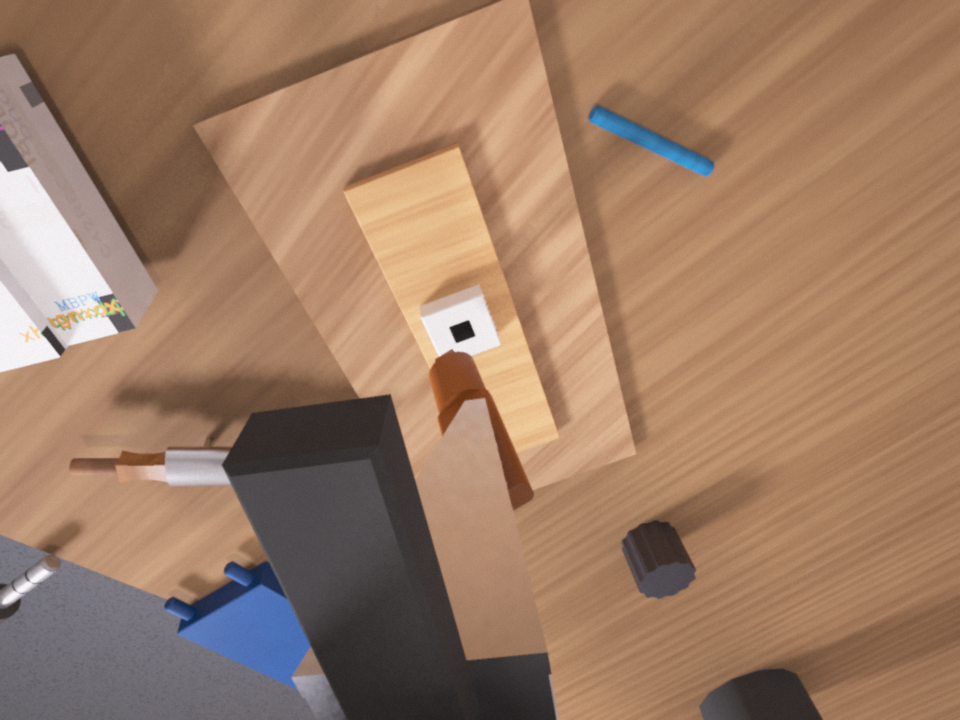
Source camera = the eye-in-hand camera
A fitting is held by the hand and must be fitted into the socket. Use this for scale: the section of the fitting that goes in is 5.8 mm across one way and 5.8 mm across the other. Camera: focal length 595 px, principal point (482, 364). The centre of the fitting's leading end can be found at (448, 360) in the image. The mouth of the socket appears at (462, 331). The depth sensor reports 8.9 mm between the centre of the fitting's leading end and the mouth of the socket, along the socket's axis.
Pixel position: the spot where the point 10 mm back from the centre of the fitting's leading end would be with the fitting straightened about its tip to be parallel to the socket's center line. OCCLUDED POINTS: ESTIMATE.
(452, 382)
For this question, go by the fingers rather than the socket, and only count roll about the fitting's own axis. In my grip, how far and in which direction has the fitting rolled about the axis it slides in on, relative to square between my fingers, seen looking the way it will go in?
20° counterclockwise
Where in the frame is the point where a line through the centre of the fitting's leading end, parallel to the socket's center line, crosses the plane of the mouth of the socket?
(445, 343)
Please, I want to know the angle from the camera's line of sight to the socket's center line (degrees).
33
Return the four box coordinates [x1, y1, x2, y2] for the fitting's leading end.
[434, 347, 462, 373]
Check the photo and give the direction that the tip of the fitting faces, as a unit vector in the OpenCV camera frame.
[-0.21, -0.48, 0.85]
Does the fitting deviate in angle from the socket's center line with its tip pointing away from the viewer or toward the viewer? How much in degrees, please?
6° away
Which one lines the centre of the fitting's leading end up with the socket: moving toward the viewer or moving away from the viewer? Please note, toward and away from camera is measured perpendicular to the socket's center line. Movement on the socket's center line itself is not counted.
Toward
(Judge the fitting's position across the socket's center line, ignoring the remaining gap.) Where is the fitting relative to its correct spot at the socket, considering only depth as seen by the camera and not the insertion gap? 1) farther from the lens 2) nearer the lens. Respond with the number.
1
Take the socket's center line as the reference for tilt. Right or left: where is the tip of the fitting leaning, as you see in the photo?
left
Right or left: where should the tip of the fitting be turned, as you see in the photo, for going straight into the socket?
right
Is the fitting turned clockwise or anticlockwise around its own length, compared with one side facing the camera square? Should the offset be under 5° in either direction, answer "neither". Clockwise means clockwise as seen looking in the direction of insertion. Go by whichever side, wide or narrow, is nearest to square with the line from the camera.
Anticlockwise
